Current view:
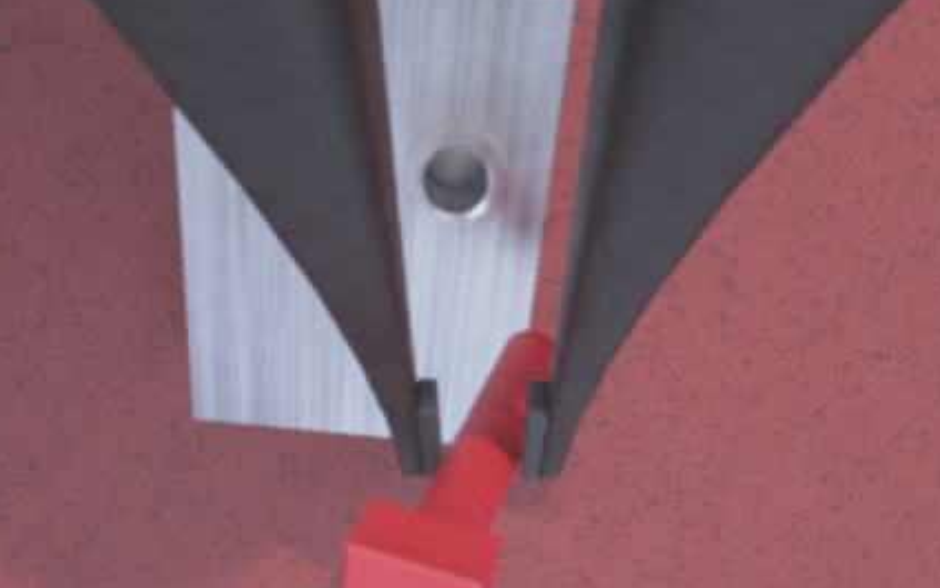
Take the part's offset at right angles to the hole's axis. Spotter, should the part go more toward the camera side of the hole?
Yes
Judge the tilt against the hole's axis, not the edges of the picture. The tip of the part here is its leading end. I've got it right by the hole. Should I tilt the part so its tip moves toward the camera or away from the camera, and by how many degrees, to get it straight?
Tip away from the camera, 2.1°
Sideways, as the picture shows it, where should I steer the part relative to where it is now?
Further left
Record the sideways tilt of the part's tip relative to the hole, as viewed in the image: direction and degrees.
Right, 14.8°
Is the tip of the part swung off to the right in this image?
Yes.
